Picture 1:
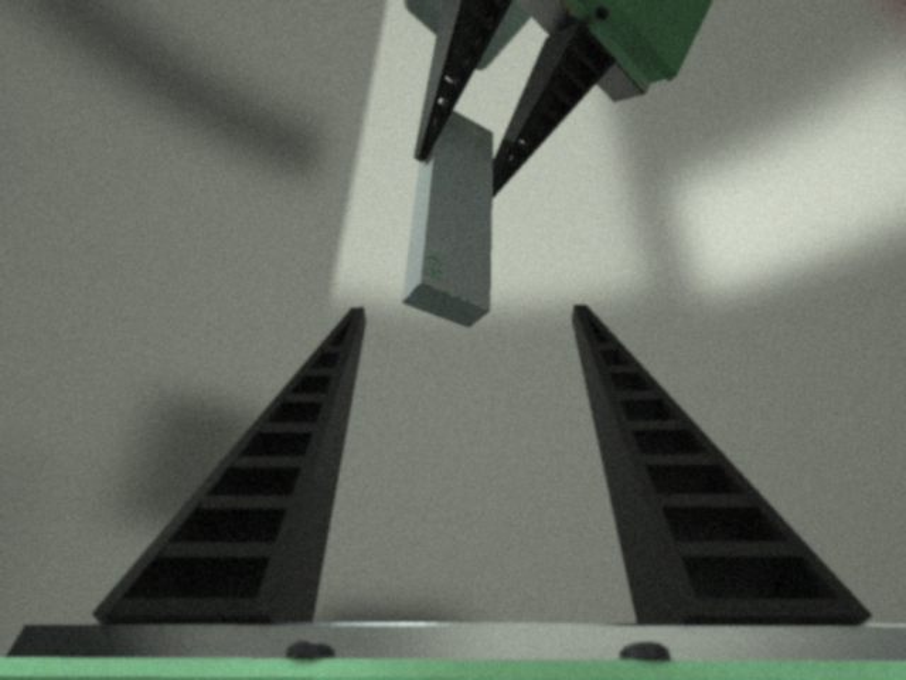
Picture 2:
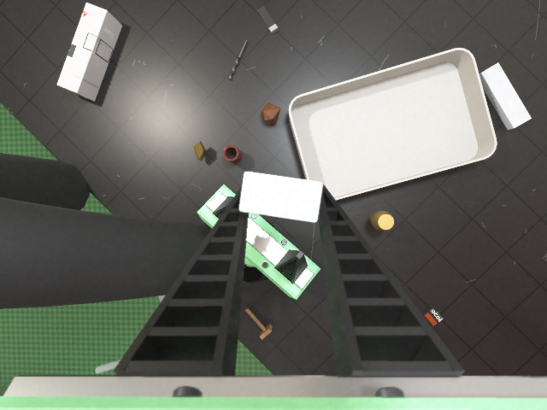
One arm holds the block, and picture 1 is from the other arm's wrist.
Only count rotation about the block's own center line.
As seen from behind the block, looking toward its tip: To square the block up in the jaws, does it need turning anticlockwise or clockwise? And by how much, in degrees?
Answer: anticlockwise, 9 deg
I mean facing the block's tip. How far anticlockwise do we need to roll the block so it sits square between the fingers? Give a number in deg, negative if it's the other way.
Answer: -9
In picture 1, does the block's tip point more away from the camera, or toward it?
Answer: toward
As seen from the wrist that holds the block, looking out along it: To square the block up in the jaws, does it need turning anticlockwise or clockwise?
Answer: anticlockwise
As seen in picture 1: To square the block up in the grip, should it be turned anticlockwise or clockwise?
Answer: clockwise
